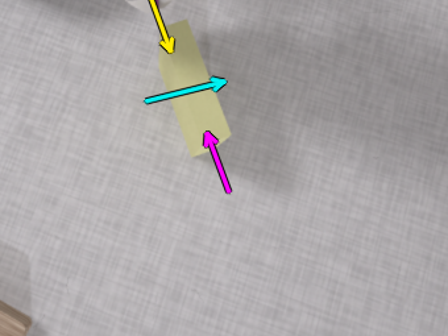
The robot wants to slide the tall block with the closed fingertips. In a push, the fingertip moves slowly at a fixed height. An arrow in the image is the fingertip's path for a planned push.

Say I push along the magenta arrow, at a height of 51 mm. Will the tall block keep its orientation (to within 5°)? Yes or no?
Yes
